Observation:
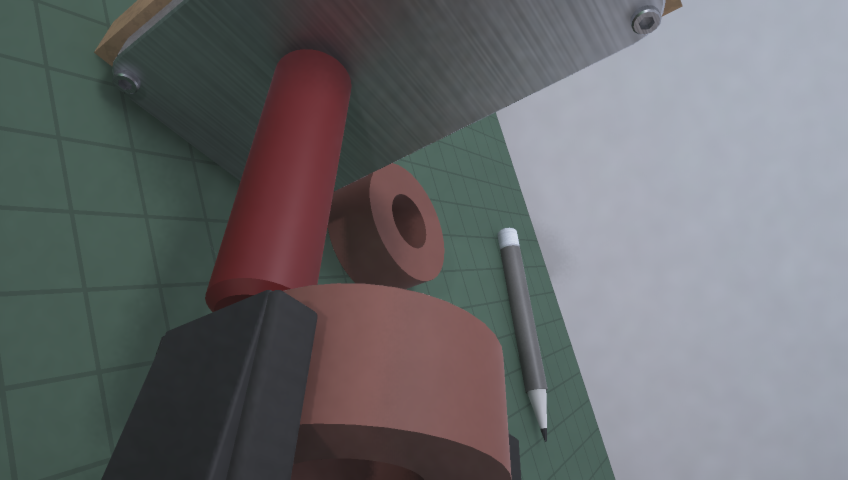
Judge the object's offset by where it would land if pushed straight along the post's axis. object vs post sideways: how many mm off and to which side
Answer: 19.6 mm, right

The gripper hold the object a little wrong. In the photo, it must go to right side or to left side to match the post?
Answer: Left side
